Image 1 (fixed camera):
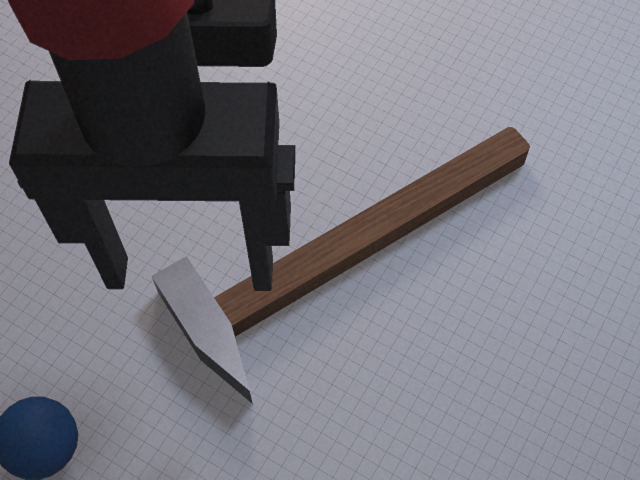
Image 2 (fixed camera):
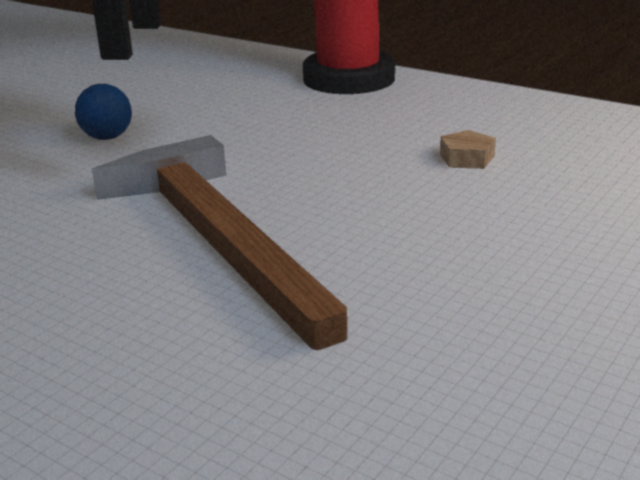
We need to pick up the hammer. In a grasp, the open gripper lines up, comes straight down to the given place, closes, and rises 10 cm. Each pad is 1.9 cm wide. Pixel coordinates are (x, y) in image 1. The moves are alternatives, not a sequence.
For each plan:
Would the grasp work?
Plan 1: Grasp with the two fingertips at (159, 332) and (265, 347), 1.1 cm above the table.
Yes.
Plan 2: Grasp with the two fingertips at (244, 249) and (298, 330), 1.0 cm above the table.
Yes.
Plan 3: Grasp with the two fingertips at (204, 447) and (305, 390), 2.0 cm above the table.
No.
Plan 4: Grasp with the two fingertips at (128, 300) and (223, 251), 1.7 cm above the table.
Yes.
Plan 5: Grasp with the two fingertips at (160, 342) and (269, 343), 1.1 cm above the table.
Yes.
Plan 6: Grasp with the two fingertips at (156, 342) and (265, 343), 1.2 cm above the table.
Yes.
